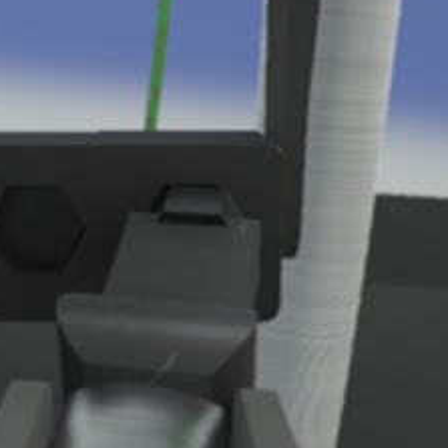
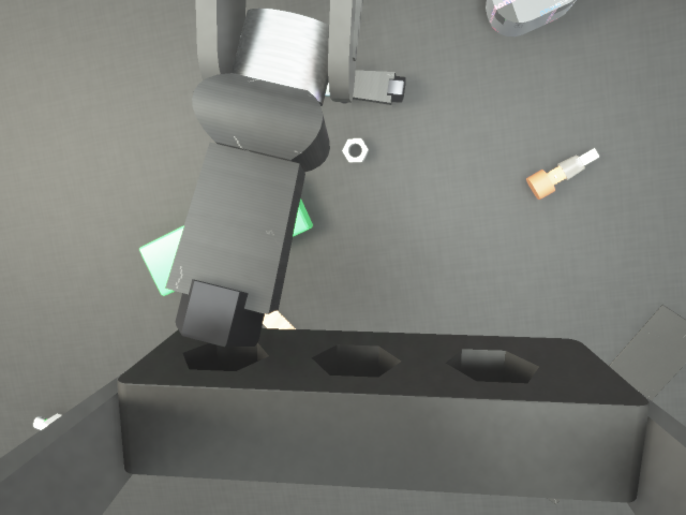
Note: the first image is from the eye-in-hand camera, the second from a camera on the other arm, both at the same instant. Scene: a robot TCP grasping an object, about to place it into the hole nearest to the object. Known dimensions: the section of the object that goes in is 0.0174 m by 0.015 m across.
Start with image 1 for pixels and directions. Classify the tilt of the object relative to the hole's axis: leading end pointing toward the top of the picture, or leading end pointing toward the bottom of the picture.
Up
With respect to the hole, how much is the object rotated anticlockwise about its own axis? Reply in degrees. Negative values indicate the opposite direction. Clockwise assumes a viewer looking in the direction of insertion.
1
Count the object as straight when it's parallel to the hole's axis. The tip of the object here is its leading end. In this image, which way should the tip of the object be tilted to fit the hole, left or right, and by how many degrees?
Left, 12 degrees
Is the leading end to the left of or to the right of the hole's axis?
Right
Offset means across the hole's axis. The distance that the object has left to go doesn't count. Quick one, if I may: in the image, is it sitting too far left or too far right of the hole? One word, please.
right
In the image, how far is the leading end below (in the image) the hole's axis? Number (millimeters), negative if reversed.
-1.5
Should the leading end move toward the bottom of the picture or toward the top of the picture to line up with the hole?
Down
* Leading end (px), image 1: (200, 226)
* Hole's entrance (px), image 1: (189, 228)
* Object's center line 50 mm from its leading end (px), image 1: (146, 412)
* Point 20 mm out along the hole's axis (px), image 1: (201, 261)
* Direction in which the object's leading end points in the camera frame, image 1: [0.24, -0.38, 0.90]
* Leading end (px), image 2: (215, 336)
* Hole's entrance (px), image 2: (225, 354)
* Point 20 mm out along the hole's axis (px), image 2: (221, 258)
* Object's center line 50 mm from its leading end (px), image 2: (275, 95)
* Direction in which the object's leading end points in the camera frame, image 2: [-0.24, 0.97, -0.02]
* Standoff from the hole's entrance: 4.5 mm
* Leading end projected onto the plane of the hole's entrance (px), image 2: (216, 357)
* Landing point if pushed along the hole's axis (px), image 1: (197, 220)
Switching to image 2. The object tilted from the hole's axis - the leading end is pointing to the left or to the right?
Left
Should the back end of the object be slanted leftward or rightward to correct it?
It should be slanted leftward.
